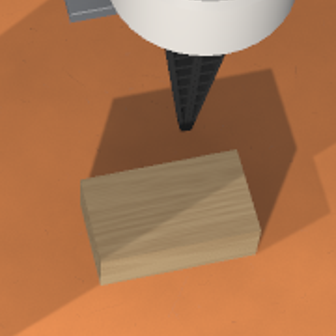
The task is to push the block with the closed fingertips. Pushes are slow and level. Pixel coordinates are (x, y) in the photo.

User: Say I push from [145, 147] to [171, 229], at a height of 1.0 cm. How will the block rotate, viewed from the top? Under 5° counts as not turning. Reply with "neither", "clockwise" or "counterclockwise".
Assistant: neither
